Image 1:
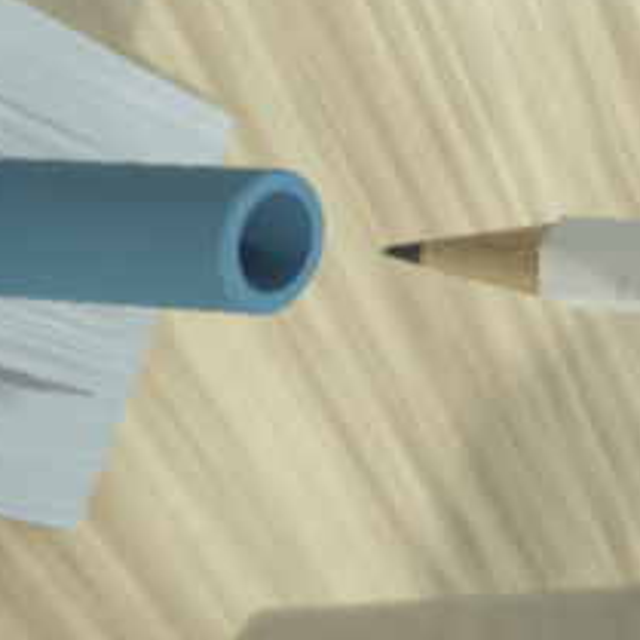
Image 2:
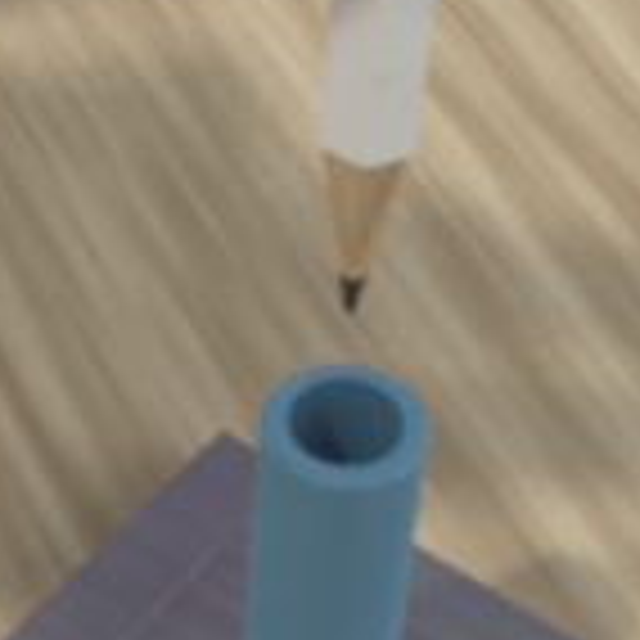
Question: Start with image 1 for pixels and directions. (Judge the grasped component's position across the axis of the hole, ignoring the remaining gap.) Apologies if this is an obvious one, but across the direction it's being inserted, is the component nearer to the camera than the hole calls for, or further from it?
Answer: nearer
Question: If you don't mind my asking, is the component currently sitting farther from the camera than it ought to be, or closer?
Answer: closer
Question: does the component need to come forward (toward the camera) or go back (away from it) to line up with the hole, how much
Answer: back, 1 mm
